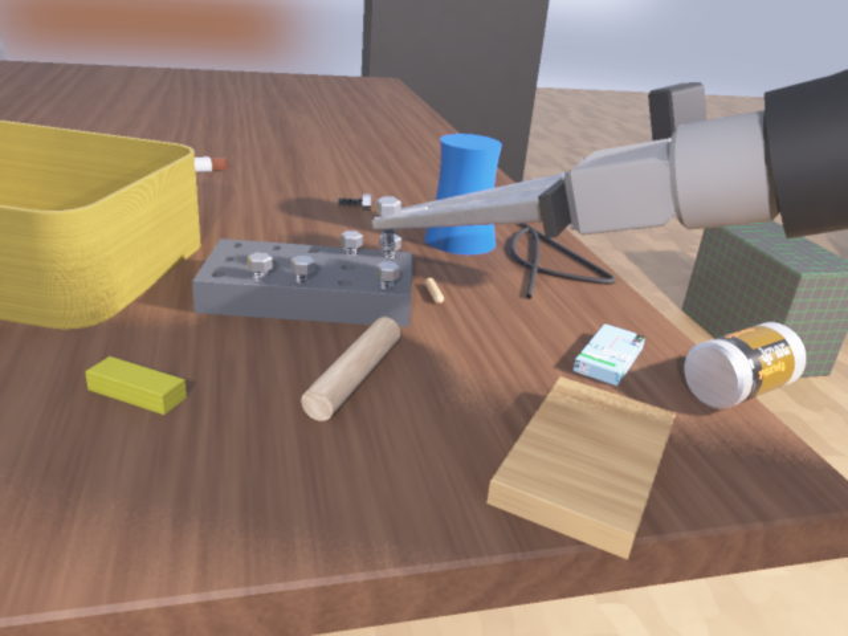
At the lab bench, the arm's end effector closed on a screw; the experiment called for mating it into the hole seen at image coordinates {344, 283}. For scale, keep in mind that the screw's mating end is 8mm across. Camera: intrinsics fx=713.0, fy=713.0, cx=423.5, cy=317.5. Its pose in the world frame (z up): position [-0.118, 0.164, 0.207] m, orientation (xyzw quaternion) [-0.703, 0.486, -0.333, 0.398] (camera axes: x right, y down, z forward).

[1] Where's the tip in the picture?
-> x=387, y=245
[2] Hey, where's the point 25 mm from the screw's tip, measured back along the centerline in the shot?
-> x=388, y=206
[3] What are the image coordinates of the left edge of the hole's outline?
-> x=337, y=282
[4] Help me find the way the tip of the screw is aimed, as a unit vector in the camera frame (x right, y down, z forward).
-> [-0.04, 0.85, 0.52]
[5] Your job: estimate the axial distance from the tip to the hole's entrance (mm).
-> 25.0 mm
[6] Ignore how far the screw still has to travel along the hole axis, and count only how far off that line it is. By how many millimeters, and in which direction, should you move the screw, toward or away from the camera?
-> 3.2 mm toward the camera
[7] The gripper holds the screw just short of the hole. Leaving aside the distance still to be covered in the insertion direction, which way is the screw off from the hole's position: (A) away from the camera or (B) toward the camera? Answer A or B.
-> A
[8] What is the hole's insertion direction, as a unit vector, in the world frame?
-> [0.00, 0.00, -1.00]
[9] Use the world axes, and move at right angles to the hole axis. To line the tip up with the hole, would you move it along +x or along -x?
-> -x
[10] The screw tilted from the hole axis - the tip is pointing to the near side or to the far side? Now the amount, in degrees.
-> Far side, 4°
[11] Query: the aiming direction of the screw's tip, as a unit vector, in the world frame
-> [0.08, -0.02, -1.00]
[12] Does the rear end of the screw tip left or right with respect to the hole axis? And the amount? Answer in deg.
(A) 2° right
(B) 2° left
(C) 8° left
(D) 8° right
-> B
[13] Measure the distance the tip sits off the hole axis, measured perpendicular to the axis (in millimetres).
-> 24.8 mm
